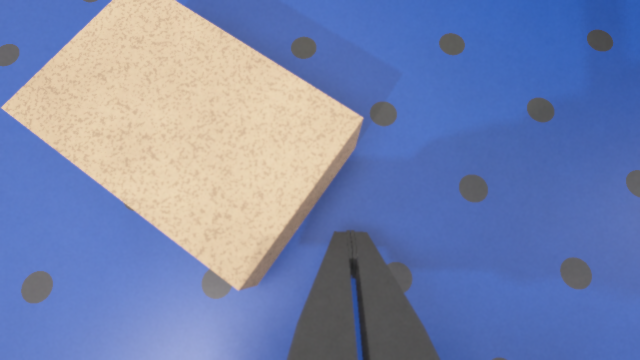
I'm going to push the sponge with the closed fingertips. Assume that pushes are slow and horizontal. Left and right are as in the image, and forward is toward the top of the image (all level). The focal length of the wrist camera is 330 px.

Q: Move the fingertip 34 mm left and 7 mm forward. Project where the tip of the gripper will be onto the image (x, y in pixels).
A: (257, 220)

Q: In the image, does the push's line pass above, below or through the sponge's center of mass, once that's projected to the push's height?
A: Below it

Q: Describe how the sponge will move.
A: It slides, and turns clockwise by about 10° (seen from above).
